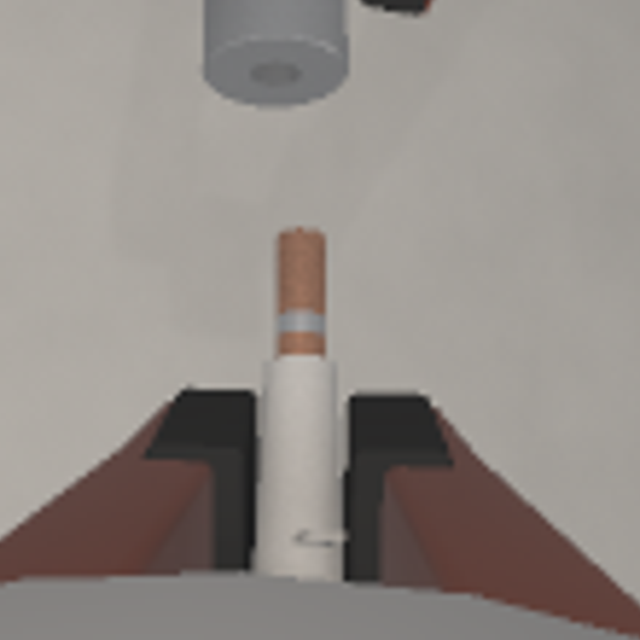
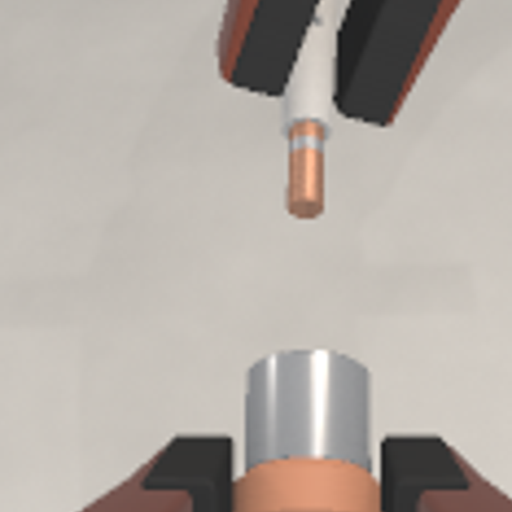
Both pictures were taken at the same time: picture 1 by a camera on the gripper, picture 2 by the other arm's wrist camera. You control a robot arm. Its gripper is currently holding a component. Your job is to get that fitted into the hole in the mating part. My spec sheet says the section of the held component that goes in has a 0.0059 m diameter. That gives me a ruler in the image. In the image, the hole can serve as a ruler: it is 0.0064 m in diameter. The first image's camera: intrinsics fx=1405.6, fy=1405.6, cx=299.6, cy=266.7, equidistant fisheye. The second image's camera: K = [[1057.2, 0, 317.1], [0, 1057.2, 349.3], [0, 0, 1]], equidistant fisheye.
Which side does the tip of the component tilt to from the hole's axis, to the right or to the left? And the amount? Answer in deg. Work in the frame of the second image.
left, 1°

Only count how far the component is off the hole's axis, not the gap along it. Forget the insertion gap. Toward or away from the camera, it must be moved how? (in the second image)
Away from the camera
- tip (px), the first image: (301, 237)
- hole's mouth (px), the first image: (275, 74)
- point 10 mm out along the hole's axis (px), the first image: (275, 143)
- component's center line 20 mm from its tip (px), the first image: (300, 401)
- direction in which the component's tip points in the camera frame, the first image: [0.01, -0.94, 0.35]
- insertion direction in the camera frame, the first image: [-0.01, -0.93, 0.37]
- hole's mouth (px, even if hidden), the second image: (307, 374)
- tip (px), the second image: (305, 209)
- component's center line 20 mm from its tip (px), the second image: (307, 112)
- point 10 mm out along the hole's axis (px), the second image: (308, 316)
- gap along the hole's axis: 25.6 mm
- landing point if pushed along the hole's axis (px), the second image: (304, 355)
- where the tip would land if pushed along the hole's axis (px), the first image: (298, 49)

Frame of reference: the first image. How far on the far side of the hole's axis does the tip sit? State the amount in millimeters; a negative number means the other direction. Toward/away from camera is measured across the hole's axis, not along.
-6.4
